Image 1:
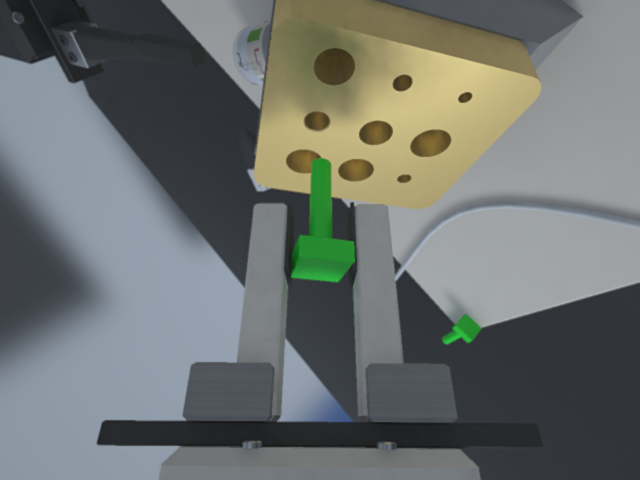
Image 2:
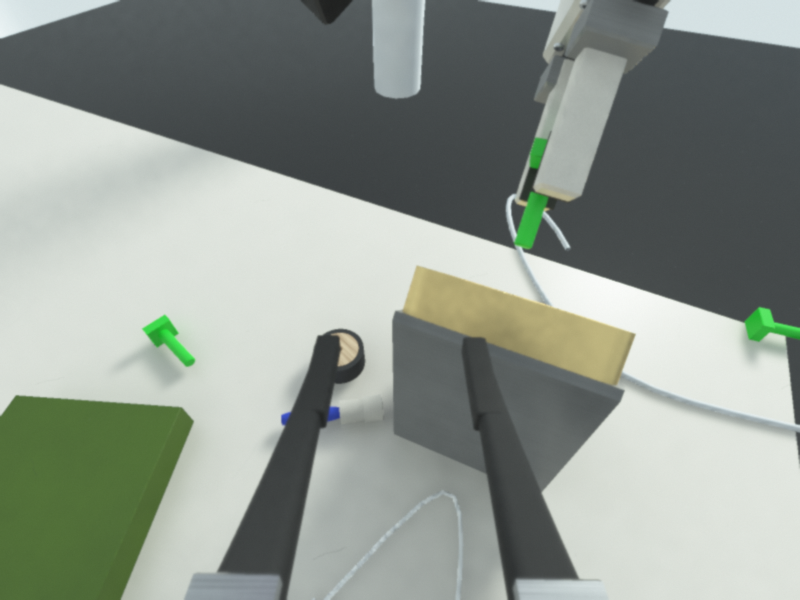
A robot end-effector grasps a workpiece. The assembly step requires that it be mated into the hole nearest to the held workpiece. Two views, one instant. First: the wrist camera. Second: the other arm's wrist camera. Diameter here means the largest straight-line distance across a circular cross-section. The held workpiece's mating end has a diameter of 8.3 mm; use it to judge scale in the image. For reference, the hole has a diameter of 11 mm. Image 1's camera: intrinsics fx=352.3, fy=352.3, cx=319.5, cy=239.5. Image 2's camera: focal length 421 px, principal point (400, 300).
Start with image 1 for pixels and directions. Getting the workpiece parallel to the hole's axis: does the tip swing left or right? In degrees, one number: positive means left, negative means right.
0
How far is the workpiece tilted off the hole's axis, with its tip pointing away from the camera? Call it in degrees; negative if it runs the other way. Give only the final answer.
0
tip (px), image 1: (321, 163)
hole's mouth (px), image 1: (317, 122)
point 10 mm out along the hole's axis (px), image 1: (316, 139)
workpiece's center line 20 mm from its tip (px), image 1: (320, 204)
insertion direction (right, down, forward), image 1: [0.01, -0.89, 0.46]
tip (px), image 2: (522, 246)
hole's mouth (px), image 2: (507, 293)
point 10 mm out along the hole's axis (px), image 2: (513, 272)
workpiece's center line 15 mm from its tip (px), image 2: (532, 215)
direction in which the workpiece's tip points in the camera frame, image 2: [-0.30, 0.95, 0.10]
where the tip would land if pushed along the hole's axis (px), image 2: (506, 293)
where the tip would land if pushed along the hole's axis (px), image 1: (321, 122)
